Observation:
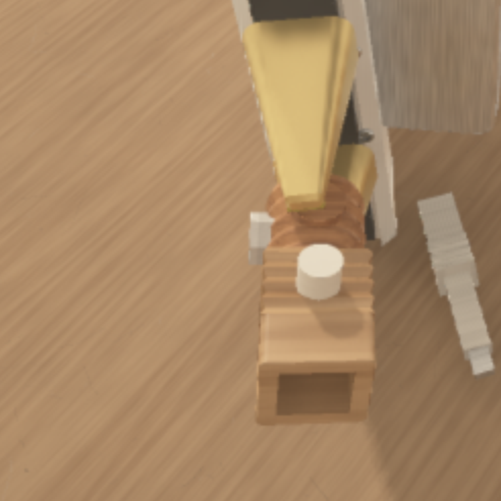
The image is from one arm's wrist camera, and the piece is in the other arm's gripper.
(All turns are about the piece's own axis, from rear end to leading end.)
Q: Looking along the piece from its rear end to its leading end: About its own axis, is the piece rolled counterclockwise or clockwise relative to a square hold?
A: Counterclockwise
